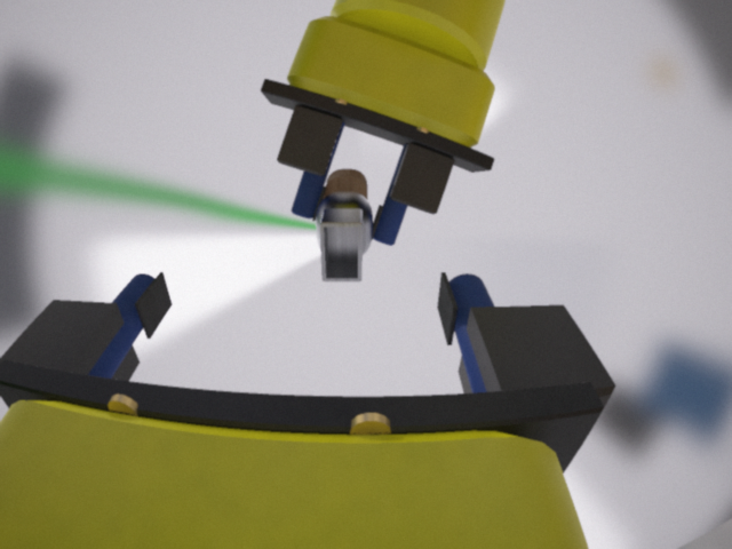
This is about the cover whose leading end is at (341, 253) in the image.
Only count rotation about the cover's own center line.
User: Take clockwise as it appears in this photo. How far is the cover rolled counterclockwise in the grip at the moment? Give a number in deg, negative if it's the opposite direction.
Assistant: 19
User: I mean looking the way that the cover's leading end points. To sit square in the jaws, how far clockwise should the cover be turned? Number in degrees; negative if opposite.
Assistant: -19
